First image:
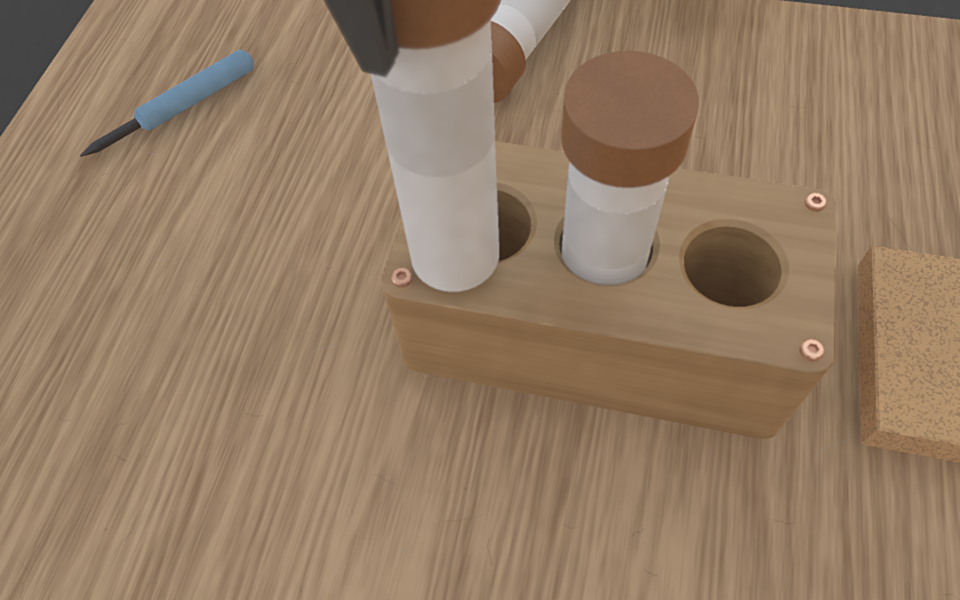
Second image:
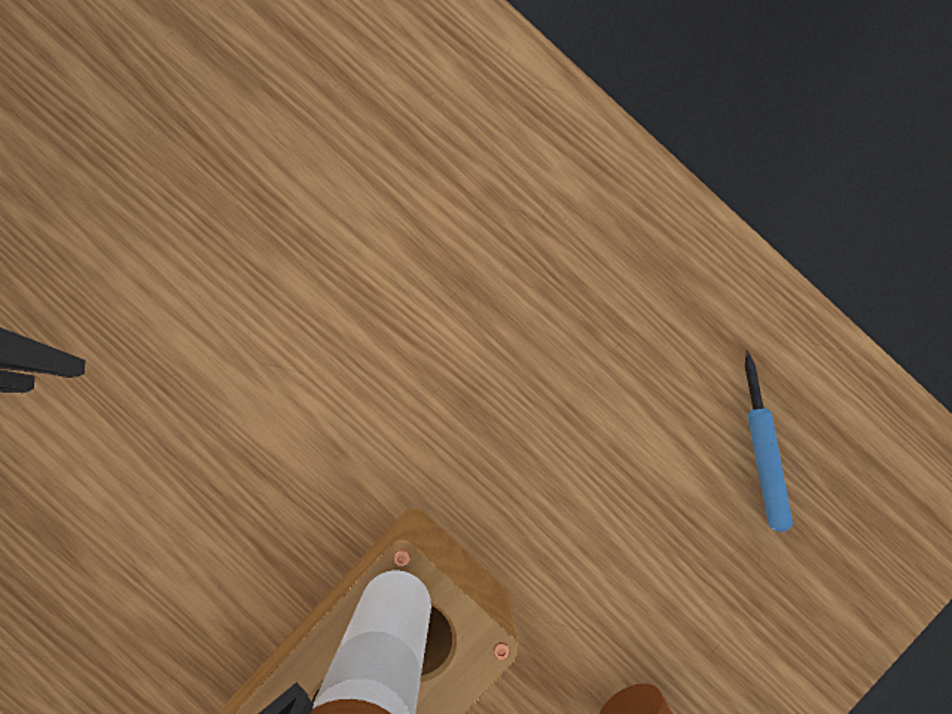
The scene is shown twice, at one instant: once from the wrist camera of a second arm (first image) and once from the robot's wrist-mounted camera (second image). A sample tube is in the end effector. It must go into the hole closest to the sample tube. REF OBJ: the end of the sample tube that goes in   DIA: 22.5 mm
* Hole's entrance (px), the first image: x=485, y=221
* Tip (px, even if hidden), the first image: x=455, y=255
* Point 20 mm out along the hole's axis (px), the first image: x=482, y=173
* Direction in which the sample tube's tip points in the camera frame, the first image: [0.04, 0.50, 0.86]
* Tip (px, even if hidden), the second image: x=396, y=604
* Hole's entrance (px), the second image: x=414, y=641
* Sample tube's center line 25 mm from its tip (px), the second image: x=385, y=639
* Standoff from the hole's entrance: 1.2 mm
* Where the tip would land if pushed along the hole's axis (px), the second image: x=396, y=603
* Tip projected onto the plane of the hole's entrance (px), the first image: x=455, y=258
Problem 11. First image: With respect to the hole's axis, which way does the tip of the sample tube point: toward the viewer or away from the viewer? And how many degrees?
0.1° away
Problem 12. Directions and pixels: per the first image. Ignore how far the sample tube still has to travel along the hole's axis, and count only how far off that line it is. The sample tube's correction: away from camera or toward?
Away from the camera.
